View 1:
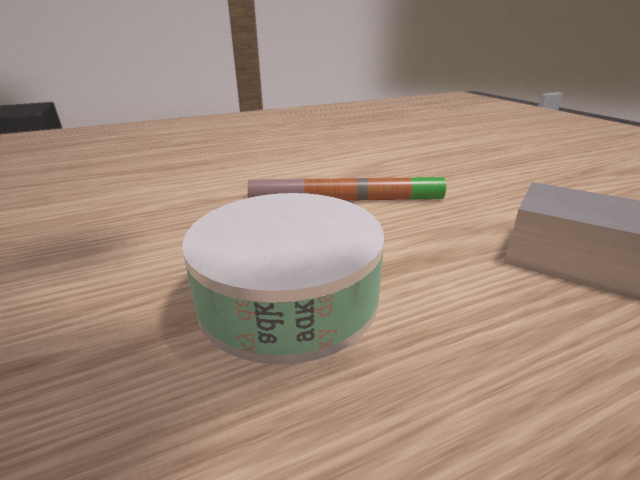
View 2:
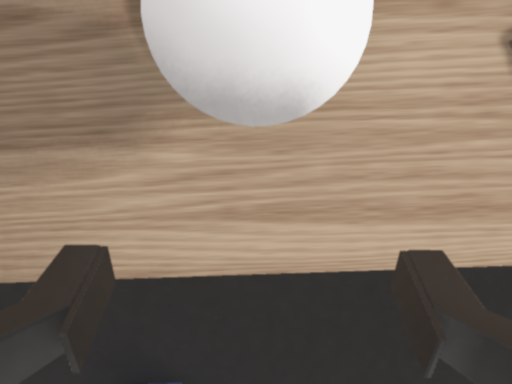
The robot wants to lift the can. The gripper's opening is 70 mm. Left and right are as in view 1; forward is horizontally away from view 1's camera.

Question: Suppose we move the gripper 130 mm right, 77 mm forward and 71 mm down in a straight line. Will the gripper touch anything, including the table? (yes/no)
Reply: no
